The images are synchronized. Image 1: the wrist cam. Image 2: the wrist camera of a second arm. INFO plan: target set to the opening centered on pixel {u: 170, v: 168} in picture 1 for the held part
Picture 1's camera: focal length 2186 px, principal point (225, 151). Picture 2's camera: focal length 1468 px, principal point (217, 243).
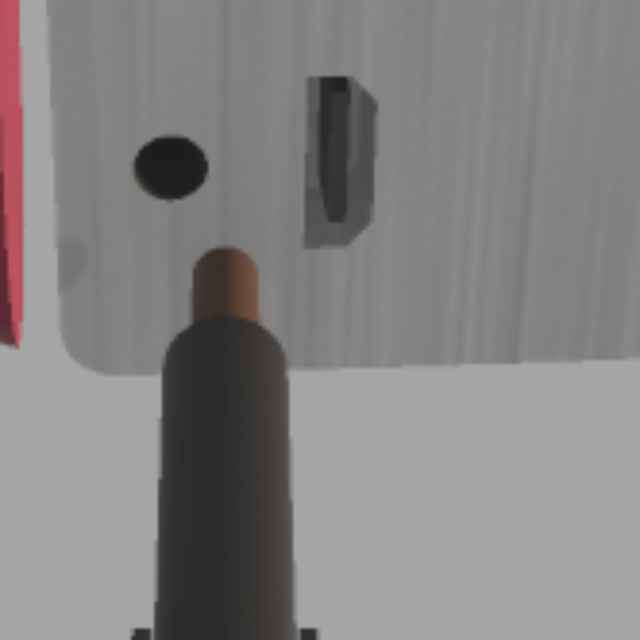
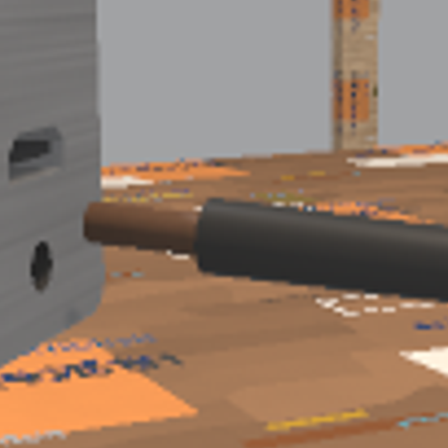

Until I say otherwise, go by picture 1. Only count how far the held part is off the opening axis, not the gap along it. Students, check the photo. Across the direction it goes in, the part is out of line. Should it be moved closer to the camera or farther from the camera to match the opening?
Closer
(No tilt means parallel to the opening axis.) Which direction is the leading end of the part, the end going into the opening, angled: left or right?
right
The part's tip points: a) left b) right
b
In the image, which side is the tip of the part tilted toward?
Right
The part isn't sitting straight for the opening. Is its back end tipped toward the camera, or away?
Toward
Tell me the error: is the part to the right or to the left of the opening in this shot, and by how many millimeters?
To the right, 3.3 millimeters
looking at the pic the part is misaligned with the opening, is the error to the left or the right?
to the right
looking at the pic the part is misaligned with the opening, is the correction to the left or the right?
to the left
